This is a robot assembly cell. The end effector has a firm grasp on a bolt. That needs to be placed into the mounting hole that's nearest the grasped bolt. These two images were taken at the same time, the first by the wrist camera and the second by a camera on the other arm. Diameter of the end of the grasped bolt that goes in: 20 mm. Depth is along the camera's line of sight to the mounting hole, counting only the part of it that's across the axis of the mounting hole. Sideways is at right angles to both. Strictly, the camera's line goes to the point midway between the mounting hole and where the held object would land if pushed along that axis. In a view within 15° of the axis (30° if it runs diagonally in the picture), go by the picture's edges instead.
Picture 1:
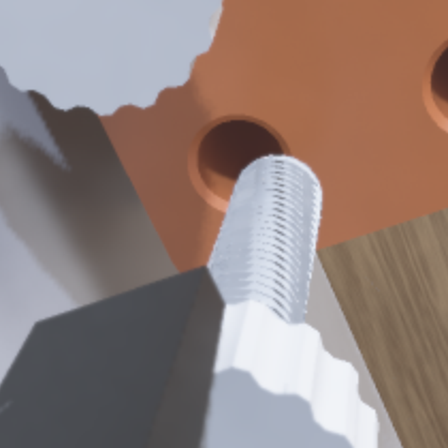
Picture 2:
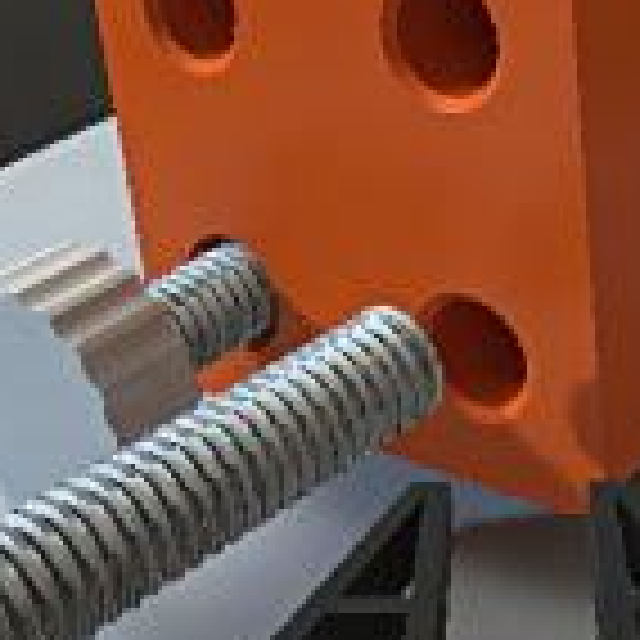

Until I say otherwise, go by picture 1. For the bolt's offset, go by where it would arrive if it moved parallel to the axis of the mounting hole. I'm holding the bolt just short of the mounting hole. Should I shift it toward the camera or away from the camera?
I should shift it away from the camera.

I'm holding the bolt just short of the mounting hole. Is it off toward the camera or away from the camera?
It's off toward the camera.

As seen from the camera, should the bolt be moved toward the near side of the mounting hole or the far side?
far

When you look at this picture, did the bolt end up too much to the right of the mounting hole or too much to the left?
right

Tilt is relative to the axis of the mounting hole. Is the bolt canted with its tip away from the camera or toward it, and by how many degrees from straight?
Tip away from the camera, 4°

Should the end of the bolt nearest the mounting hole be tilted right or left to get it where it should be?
left
